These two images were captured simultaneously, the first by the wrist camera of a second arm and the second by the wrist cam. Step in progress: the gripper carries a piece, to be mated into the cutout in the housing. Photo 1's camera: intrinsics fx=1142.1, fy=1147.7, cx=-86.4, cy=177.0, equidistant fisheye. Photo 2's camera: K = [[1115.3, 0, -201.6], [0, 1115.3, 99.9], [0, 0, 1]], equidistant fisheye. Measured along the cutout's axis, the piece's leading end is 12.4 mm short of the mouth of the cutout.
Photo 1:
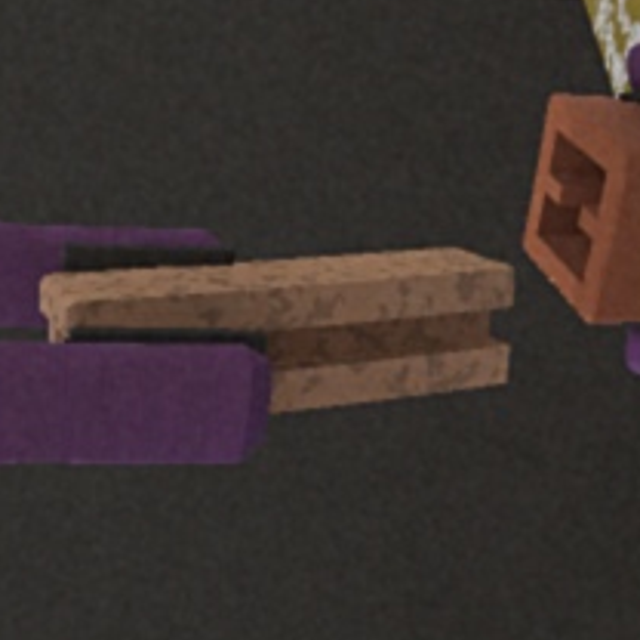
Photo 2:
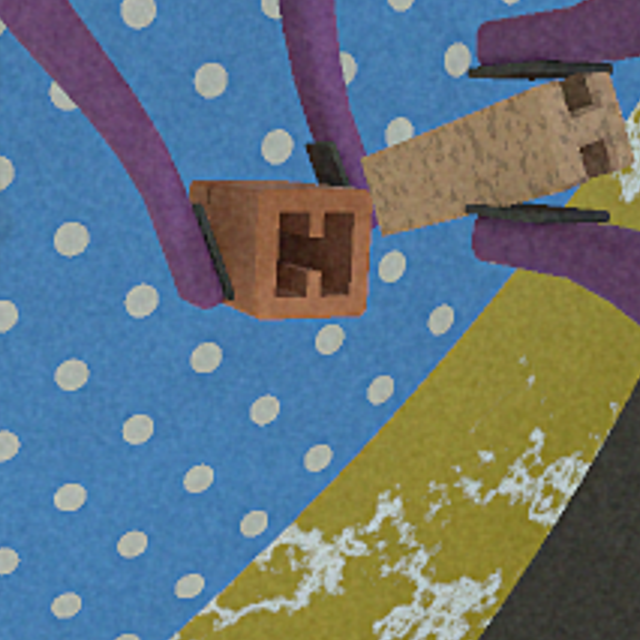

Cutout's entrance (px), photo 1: [570, 205]
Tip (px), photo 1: [484, 312]
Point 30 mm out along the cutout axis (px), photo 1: [291, 201]
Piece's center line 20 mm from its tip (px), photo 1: [294, 331]
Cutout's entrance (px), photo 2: [315, 254]
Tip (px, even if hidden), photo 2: [401, 187]
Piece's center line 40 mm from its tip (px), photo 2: [581, 127]
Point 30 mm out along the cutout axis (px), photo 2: [421, 281]
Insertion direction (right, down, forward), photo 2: [0.02, 0.02, 1.00]
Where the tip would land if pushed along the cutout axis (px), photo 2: [359, 183]
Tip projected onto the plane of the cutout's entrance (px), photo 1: [597, 310]

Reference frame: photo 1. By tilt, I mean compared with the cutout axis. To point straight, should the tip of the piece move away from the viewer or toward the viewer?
toward

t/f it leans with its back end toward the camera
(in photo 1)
true

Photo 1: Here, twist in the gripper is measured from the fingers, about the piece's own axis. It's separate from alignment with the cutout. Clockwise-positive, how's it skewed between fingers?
-15°

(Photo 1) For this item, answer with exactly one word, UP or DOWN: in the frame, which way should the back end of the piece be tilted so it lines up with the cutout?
UP

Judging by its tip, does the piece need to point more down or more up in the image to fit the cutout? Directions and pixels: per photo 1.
down

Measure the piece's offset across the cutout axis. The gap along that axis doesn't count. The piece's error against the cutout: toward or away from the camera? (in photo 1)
Toward

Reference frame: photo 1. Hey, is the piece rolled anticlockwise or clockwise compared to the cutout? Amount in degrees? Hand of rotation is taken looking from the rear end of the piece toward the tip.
Anticlockwise, 15°
